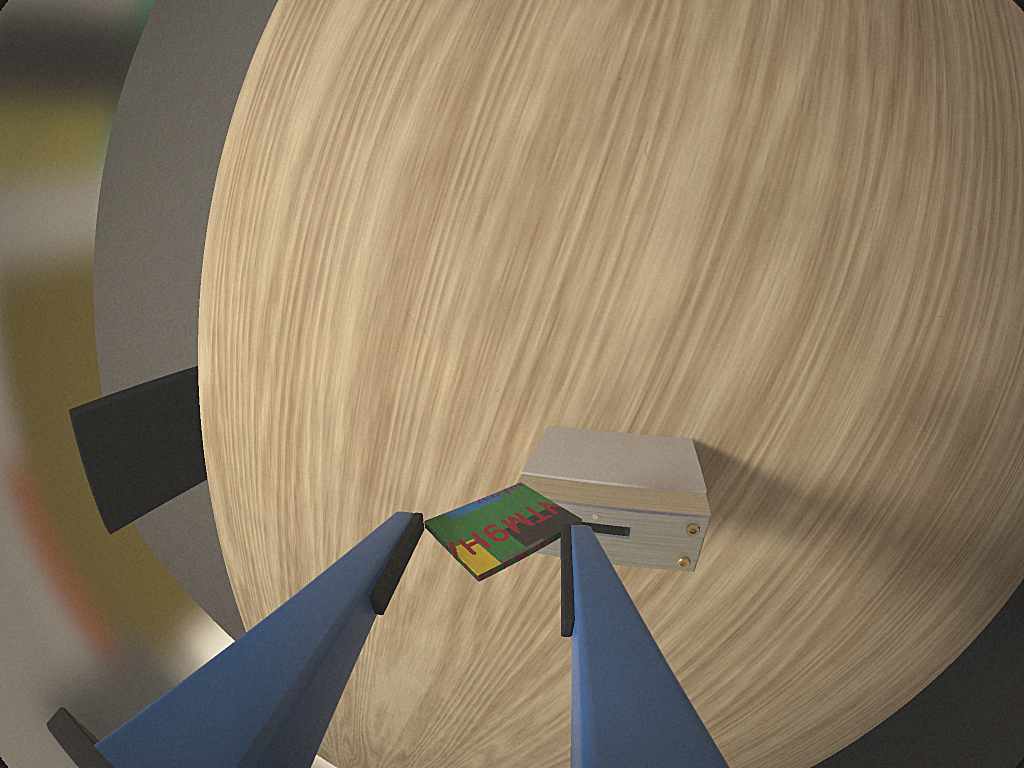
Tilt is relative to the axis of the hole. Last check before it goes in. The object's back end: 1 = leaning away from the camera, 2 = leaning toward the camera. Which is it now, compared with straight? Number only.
1
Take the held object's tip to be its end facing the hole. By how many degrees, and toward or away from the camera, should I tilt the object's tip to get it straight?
7 degrees, away from the camera.
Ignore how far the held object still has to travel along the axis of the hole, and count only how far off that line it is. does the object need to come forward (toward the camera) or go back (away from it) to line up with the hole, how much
back, 23 mm
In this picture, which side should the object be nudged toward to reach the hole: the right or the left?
It should be nudged toward the right.
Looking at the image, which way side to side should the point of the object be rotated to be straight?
Left
